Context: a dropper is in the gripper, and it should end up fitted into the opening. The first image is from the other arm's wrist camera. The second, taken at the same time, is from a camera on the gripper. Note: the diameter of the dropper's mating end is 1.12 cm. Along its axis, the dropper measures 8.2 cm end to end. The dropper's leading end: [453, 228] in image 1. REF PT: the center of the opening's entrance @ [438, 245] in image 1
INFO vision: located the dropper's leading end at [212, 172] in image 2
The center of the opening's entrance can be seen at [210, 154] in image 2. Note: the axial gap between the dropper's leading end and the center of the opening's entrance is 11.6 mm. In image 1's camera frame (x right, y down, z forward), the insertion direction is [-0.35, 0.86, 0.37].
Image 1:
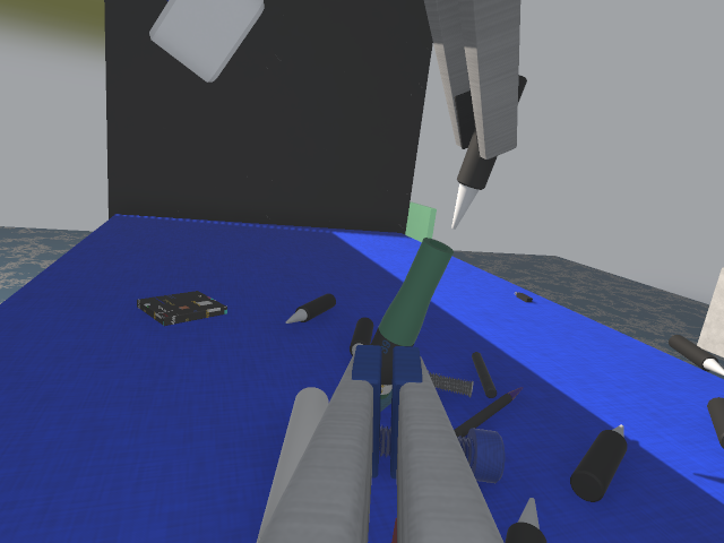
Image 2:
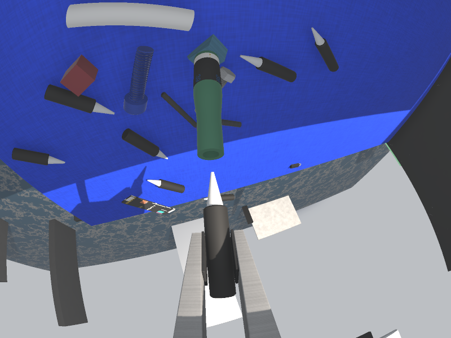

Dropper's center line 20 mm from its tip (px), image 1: [466, 194]
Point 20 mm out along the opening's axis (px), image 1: [453, 213]
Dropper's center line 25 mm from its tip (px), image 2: [215, 207]
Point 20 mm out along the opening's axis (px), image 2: [212, 182]
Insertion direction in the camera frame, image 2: [-0.07, -0.94, 0.34]
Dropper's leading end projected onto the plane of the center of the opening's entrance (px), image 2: [211, 157]
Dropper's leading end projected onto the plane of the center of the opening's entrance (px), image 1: [444, 246]

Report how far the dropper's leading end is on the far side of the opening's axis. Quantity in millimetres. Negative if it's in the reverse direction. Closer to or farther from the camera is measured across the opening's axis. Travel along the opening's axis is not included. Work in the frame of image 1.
3.0

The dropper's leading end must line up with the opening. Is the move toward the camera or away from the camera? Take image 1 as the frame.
Toward

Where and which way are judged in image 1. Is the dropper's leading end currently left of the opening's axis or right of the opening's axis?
Right

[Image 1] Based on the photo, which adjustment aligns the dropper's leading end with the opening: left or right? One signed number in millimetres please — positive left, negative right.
3.5

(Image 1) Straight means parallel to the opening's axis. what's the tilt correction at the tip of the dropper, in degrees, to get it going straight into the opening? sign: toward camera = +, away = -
+2.3°

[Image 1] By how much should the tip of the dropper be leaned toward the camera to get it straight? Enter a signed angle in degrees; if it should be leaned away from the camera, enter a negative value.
2.3°

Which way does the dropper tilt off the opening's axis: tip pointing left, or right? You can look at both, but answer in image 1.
Right

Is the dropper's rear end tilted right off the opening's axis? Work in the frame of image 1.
No
